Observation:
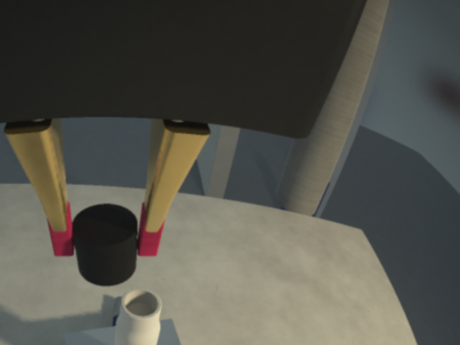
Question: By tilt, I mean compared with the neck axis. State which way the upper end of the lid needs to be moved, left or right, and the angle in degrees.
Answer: Right, 3 degrees

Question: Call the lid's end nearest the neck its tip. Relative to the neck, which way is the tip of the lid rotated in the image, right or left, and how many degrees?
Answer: Right, 3 degrees

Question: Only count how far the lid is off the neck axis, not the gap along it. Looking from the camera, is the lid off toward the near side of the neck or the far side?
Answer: Near side

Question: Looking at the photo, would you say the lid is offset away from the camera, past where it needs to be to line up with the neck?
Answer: No

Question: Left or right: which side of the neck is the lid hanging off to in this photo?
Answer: left

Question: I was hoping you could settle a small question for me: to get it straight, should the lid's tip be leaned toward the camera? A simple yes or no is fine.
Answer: Yes

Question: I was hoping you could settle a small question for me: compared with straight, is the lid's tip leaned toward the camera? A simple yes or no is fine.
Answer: No

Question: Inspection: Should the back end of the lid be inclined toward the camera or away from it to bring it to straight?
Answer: The back end should be inclined 3° away from the camera.
